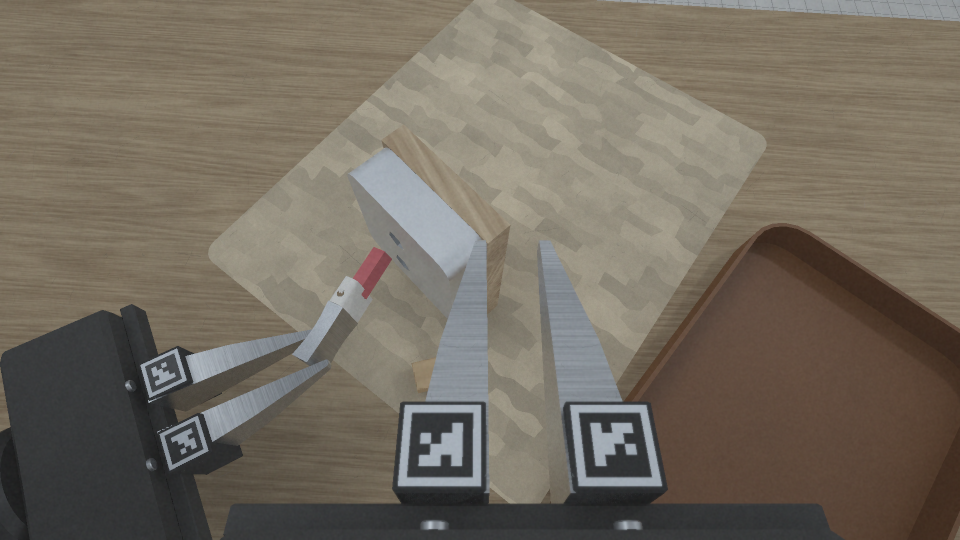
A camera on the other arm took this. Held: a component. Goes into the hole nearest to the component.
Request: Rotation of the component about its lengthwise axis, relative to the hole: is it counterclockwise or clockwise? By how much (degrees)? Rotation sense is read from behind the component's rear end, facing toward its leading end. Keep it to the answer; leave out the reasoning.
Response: 11 degrees counterclockwise
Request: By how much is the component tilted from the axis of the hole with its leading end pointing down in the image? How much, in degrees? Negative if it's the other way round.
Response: -18
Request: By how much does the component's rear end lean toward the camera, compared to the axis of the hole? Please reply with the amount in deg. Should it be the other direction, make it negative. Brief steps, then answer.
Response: If it were straight, the component would be seen about 81° from end-on
It's seen about 73° from end-on
Its rear end leans 81 - 73 = 8° toward the camera, so its leading end points away from the camera
Answer: 8
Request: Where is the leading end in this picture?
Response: (382, 253)
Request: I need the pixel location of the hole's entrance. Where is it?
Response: (395, 240)
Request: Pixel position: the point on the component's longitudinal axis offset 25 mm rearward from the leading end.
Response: (354, 296)
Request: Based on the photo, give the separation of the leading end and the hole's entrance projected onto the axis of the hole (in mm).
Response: 8.8
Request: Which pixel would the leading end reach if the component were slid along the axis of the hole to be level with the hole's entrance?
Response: (396, 242)
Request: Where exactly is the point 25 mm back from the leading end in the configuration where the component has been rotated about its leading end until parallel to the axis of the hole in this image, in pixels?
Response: (341, 285)
